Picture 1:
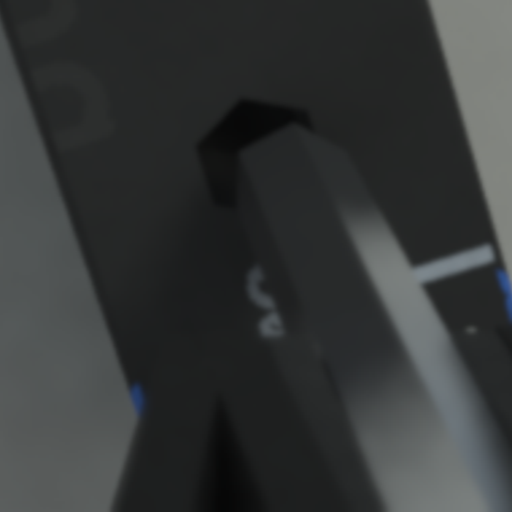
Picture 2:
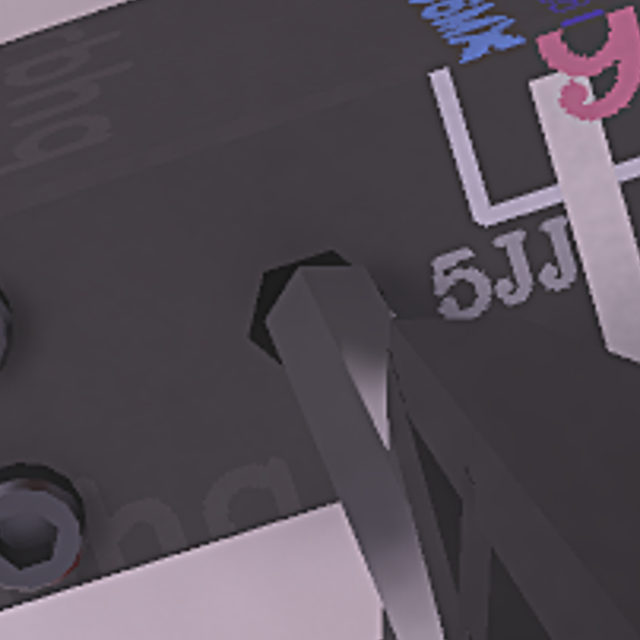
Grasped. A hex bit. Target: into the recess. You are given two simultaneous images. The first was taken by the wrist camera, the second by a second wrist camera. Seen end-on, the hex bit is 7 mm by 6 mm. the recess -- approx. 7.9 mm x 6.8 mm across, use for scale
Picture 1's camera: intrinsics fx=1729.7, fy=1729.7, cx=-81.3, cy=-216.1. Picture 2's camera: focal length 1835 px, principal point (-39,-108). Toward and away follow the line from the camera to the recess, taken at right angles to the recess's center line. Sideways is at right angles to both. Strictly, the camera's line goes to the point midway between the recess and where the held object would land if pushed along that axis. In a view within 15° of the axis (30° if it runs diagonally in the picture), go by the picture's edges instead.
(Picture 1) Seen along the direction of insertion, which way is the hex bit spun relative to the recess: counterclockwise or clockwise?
It's spun clockwise.

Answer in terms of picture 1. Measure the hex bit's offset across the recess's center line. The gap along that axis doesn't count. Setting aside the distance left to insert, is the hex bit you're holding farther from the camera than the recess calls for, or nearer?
Farther

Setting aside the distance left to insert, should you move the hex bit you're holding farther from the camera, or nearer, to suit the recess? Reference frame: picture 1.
Nearer

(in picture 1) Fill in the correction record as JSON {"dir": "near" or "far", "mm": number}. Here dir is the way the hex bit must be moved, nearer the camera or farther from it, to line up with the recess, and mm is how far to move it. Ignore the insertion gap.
{"dir": "near", "mm": 0.6}

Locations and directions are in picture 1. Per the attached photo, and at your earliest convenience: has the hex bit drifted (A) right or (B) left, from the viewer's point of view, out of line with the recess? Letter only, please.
A

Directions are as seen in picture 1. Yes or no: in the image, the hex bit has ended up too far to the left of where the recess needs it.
No

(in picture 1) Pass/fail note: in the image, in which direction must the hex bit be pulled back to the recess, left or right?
Left
